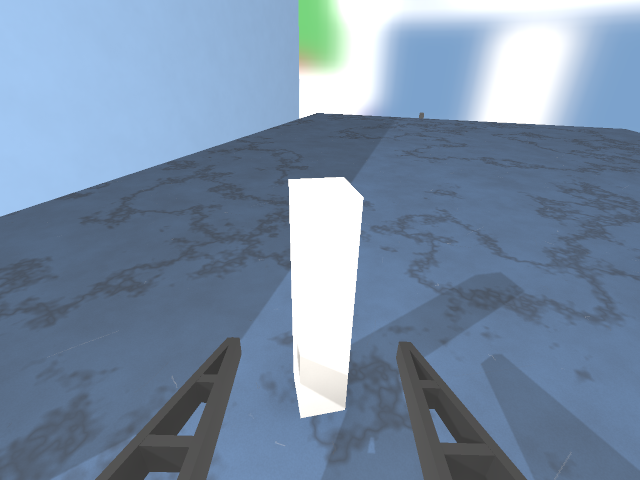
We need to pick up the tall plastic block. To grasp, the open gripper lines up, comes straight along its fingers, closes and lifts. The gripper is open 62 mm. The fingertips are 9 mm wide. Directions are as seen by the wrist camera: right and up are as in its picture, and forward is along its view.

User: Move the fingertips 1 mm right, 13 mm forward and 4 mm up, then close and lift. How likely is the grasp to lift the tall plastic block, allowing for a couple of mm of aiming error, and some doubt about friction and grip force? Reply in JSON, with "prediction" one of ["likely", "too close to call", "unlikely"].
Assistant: {"prediction": "too close to call"}
